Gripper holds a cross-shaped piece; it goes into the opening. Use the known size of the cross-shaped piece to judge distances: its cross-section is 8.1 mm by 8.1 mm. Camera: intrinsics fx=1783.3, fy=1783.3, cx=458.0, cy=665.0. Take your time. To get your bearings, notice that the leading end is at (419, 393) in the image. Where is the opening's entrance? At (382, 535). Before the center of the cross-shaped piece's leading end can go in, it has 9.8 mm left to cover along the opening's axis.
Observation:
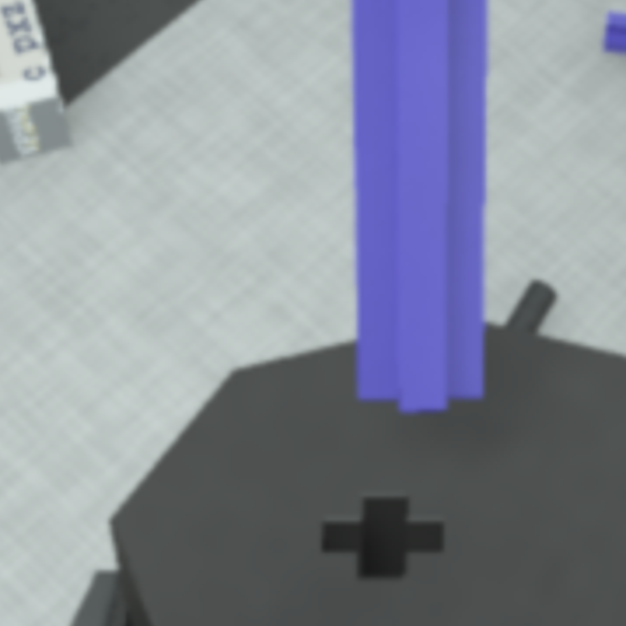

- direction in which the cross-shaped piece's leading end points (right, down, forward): [-0.01, 0.90, 0.44]
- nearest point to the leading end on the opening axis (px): (378, 423)
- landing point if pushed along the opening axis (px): (421, 505)
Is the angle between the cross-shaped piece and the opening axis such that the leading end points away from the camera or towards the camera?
towards
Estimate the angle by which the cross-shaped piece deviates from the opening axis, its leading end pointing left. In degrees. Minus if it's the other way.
1
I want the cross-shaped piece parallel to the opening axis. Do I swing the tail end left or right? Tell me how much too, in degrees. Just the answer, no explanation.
left, 1 degree
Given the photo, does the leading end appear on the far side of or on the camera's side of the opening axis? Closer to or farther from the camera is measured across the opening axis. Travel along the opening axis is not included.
far side
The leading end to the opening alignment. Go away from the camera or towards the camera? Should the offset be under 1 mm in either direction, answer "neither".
towards
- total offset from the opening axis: 4 mm
